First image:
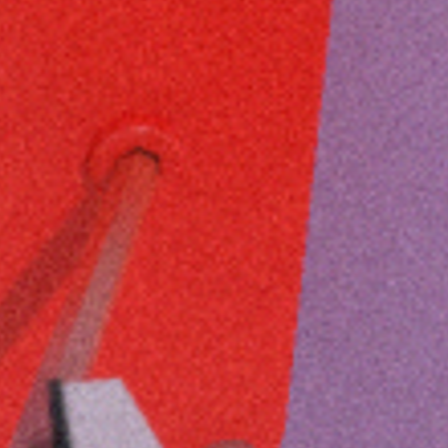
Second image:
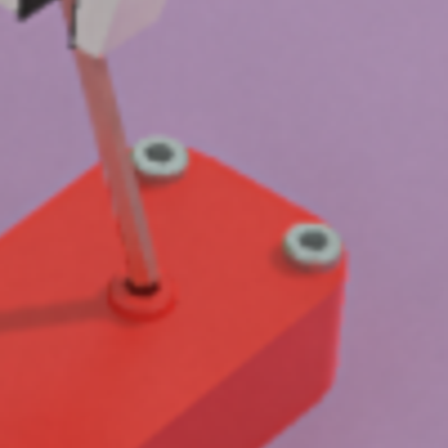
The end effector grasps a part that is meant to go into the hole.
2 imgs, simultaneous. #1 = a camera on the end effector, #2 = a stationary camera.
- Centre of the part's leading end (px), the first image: (138, 168)
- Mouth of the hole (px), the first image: (137, 169)
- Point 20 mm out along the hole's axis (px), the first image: (180, 338)
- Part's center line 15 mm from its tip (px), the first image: (94, 289)
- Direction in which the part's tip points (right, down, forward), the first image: [0.25, -0.66, 0.70]
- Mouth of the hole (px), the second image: (142, 285)
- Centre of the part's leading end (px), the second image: (145, 279)
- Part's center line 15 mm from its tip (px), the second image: (115, 161)
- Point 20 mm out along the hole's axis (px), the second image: (152, 147)
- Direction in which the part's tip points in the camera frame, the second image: [0.25, 0.86, 0.43]
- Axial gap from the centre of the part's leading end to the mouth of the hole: 1 mm
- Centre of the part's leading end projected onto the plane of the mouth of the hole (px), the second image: (145, 283)
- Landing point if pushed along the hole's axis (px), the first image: (137, 164)

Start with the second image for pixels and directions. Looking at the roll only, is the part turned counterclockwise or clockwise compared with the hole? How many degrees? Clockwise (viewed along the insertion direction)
1° counterclockwise

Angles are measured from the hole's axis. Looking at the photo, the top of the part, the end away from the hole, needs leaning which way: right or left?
right

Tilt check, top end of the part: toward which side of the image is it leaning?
Left

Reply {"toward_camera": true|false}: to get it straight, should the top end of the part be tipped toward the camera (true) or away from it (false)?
{"toward_camera": true}

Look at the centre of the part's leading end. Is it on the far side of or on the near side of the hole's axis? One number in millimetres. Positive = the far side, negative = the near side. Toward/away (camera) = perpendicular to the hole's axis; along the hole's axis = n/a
0

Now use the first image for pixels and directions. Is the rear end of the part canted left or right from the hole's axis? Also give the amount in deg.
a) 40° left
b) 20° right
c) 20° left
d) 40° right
c
